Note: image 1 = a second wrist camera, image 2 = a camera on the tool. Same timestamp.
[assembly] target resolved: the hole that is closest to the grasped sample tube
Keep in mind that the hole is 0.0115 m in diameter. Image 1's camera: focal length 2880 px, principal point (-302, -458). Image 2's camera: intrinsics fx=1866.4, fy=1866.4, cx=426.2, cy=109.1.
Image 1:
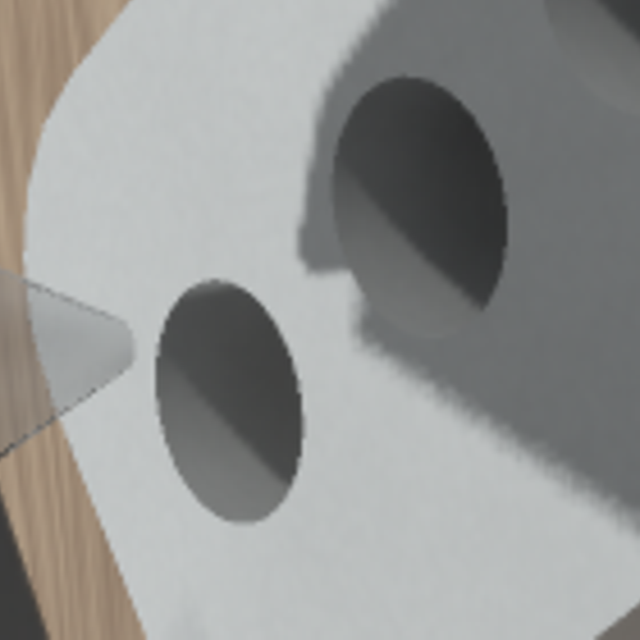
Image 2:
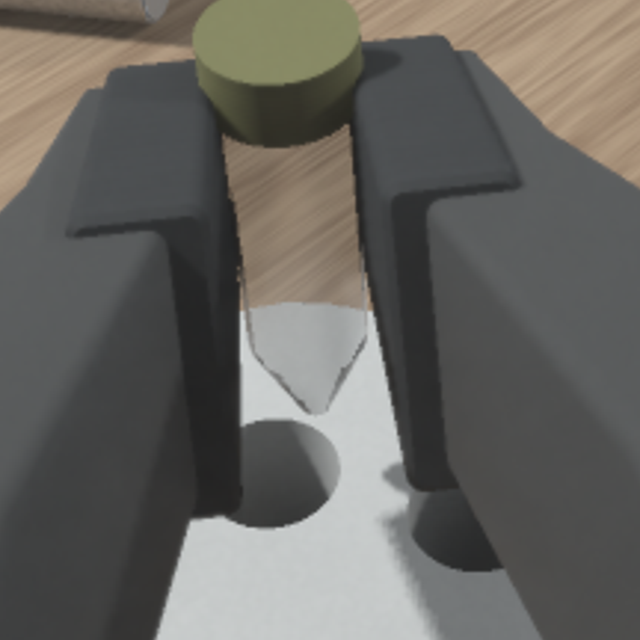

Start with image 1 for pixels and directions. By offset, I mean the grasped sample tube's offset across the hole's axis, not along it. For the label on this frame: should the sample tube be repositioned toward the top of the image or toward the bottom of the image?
Bottom

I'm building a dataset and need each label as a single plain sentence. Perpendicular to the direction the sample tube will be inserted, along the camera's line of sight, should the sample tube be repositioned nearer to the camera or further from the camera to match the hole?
It should be repositioned further from the camera.

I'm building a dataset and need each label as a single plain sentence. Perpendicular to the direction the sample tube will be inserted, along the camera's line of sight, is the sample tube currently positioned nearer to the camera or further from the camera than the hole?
It is positioned nearer to the camera.
